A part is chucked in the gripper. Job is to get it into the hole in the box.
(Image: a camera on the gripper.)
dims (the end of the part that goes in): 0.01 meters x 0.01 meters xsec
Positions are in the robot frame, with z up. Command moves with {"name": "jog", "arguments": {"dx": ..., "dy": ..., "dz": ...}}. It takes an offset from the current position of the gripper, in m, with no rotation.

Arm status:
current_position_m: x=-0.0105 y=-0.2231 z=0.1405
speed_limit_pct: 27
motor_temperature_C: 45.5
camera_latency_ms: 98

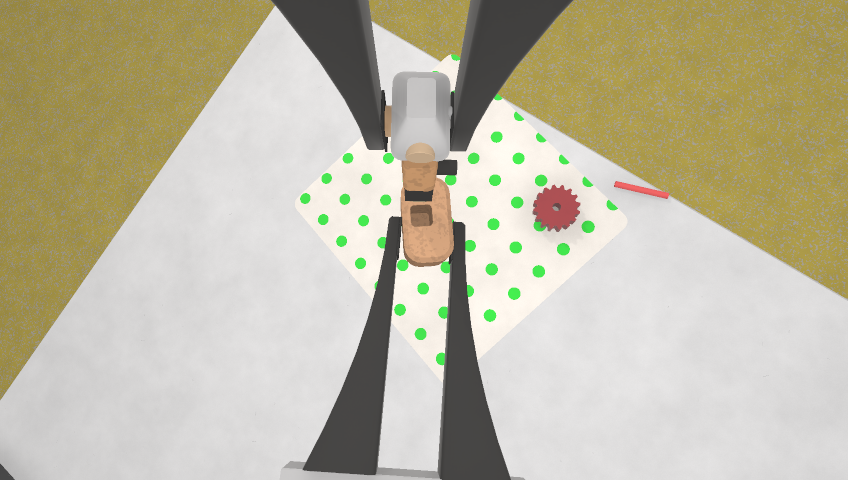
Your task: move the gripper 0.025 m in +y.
{"name": "jog", "arguments": {"dx": 0.0000, "dy": 0.0250, "dz": 0.0000}}
